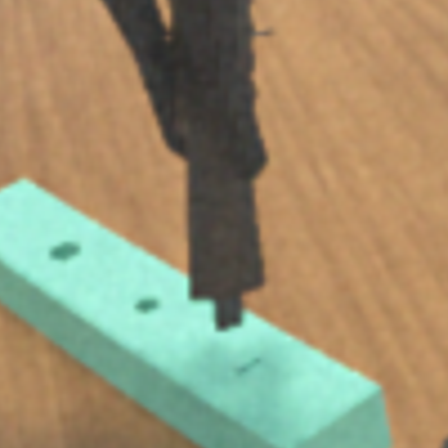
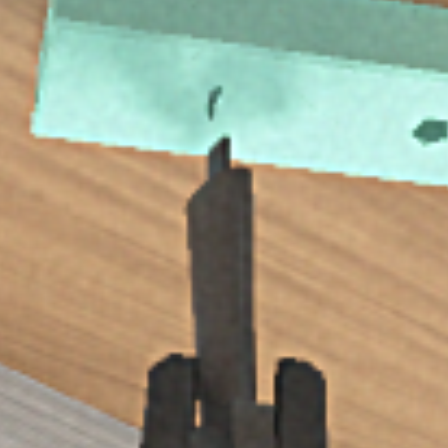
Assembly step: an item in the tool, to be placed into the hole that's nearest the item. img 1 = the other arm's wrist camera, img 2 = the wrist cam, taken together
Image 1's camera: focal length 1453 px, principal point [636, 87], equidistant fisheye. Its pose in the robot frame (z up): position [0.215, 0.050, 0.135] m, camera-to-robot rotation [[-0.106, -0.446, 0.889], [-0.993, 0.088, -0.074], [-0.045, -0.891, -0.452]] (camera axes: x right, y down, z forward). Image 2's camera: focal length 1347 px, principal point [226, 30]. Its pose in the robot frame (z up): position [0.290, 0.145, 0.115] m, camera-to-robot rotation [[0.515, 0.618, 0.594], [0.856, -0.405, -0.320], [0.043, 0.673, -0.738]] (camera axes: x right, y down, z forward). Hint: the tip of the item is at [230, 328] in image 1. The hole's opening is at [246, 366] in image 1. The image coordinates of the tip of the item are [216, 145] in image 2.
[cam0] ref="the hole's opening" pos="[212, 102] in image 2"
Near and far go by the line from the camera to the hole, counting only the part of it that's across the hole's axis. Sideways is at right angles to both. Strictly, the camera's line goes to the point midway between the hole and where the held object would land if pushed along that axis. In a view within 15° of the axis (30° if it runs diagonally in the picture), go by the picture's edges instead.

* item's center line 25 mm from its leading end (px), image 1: [218, 160]
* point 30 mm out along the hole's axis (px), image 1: [205, 185]
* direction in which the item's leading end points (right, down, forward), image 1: [-0.04, 0.95, 0.30]
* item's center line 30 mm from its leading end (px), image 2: [228, 425]
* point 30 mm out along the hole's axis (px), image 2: [224, 333]
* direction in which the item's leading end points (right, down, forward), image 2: [-0.04, -0.80, 0.60]
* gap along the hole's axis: 7.5 mm
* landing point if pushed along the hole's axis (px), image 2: [214, 94]
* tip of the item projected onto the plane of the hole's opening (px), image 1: [240, 370]

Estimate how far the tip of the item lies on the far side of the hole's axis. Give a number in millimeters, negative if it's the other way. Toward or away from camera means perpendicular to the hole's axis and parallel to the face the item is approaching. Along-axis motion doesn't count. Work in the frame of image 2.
-1.2

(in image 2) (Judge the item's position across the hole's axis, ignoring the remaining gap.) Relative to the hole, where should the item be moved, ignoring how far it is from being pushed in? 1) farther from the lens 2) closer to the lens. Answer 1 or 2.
1

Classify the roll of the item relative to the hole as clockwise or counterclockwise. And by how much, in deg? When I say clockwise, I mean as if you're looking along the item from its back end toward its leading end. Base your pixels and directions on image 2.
Can't tell exactly from this view: probably between 21.0° clockwise and 13.0° counterclockwise. I'd look again from closer, or from another side.

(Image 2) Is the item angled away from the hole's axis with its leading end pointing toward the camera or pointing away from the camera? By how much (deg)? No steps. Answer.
toward, 10.6°

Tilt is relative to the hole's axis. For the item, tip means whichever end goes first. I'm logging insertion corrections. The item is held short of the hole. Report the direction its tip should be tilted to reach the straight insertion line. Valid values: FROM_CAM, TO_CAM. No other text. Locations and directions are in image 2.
FROM_CAM

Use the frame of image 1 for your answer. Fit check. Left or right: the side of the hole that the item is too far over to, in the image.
Left

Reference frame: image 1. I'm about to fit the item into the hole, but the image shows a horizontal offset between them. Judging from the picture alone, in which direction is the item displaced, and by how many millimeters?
Left, 1.0 mm.
